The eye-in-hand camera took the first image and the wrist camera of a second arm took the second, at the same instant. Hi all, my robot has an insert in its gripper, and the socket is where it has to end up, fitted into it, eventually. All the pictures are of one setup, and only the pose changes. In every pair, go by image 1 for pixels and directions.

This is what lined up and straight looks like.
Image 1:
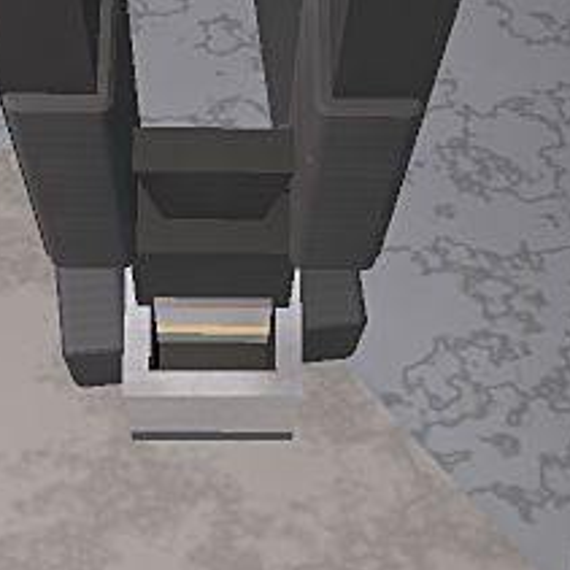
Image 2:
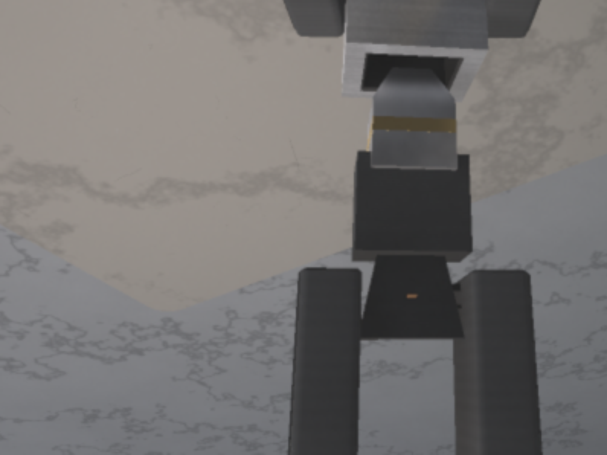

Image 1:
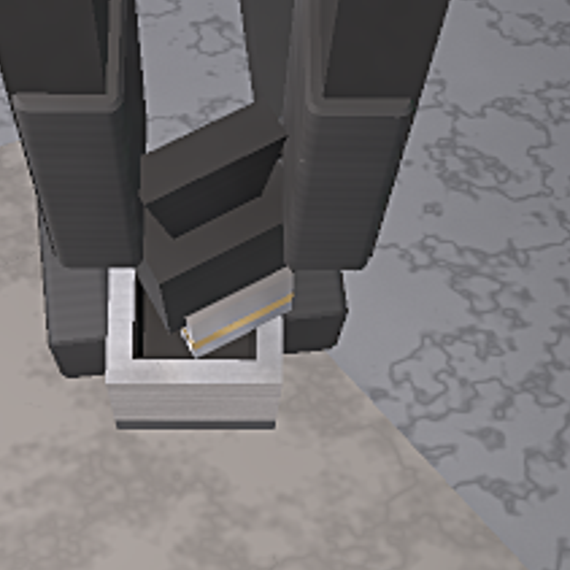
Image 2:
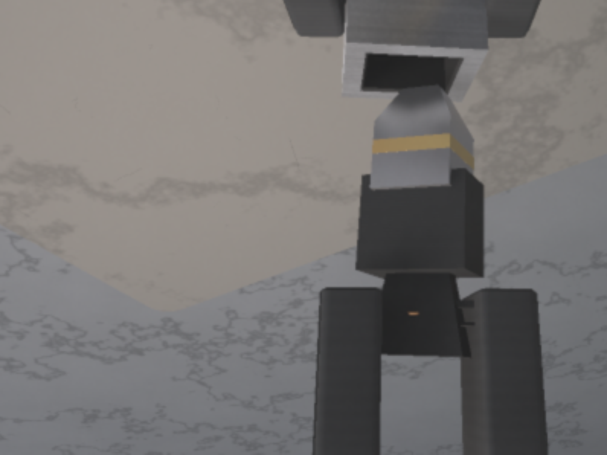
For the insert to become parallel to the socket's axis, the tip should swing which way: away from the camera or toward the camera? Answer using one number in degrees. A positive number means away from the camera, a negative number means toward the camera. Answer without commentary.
-1
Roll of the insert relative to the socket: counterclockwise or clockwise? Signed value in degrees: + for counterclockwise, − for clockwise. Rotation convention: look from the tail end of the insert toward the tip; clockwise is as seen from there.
28
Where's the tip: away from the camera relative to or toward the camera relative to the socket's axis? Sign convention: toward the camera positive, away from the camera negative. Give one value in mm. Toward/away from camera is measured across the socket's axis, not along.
2.4
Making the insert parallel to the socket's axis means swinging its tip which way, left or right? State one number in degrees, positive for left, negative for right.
2
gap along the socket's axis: 2.7 mm

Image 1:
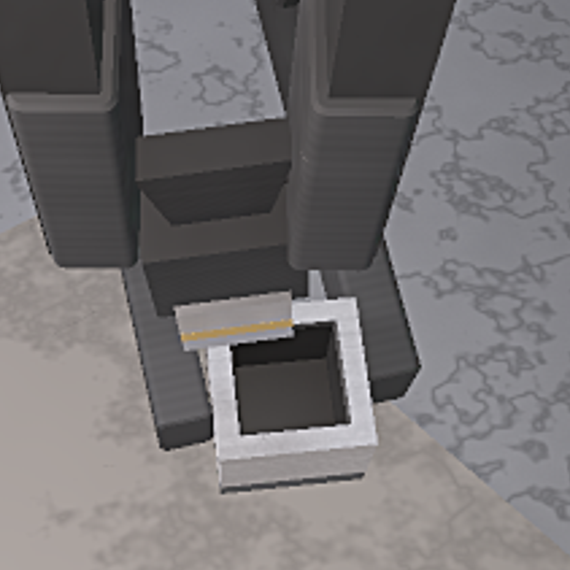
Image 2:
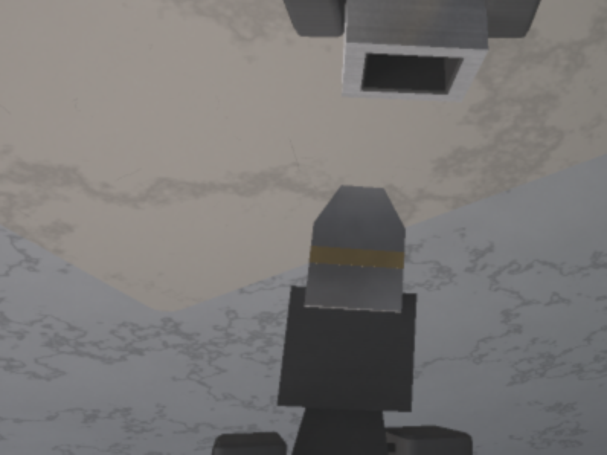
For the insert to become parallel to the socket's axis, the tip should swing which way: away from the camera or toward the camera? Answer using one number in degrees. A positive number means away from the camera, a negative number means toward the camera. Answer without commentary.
0
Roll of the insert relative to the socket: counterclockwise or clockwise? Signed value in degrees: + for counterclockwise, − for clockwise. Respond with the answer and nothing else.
1
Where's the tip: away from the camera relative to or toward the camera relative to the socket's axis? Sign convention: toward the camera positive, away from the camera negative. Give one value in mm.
-0.8
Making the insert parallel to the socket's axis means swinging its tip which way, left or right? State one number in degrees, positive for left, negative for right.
3
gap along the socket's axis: 24.1 mm

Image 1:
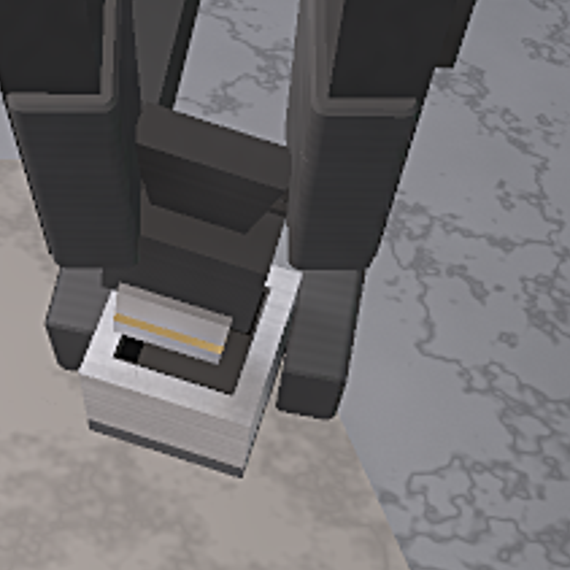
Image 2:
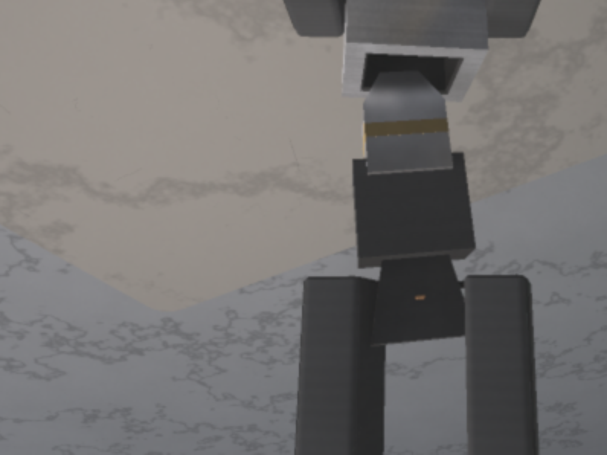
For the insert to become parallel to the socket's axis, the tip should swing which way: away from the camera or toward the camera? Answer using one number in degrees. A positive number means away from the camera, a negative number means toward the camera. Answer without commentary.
-1
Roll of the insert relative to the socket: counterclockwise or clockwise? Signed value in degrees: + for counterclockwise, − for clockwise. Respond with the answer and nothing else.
2
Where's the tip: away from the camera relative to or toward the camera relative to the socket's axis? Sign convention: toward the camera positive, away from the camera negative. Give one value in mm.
0.3
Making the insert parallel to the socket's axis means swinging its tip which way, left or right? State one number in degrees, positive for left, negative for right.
-5
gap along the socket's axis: 0.5 mm

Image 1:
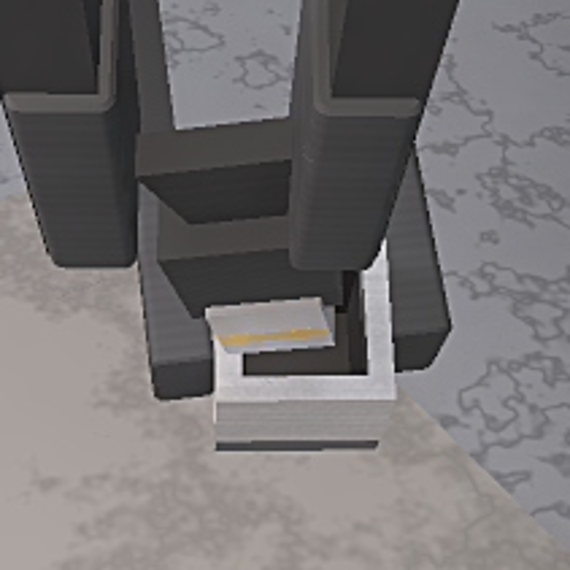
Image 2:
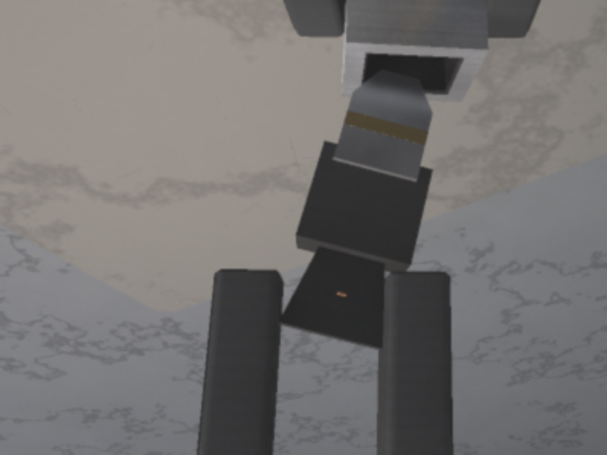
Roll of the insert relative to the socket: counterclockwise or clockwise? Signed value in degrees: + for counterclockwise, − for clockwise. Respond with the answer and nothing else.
-1
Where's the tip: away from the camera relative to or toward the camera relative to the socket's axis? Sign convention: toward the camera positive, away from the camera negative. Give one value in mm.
1.5
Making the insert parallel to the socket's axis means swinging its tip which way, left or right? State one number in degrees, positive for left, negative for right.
13
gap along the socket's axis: 1.0 mm

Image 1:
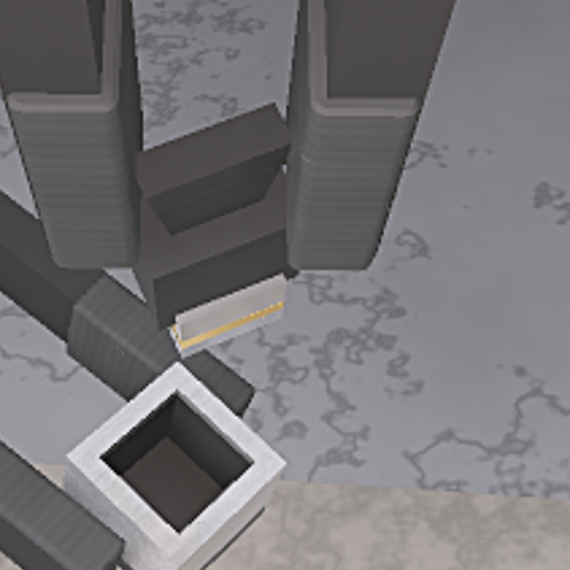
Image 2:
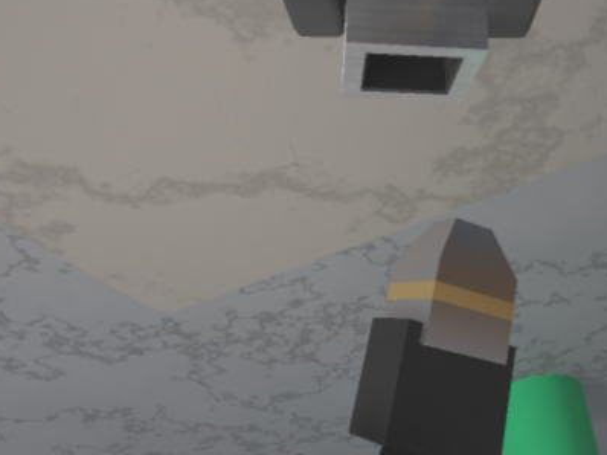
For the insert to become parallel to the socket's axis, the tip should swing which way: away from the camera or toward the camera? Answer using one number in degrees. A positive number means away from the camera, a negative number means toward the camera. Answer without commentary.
-10
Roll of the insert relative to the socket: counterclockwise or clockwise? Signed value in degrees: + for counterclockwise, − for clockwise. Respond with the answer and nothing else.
-22
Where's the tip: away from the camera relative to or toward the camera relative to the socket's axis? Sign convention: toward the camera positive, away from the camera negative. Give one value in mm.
-10.4
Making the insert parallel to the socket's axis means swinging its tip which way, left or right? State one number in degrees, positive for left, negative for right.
5
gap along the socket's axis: 30.5 mm
